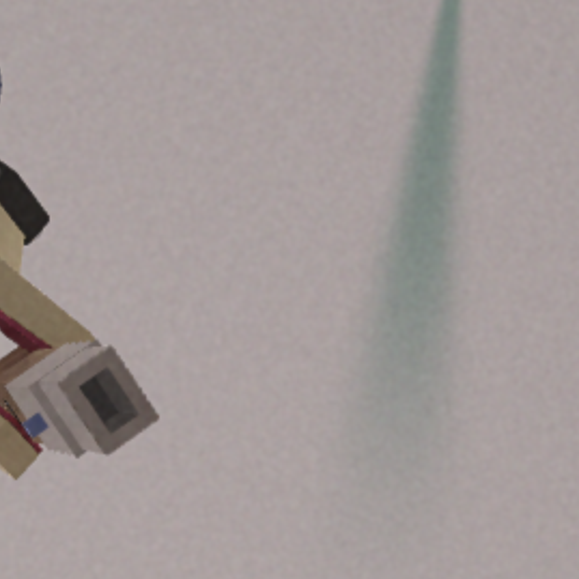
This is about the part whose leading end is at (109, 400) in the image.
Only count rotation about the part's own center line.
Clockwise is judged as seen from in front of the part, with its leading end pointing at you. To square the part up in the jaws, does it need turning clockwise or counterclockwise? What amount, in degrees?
Counterclockwise, 12.8°
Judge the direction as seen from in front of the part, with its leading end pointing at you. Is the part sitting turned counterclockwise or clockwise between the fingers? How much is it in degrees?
Clockwise, 12.8°
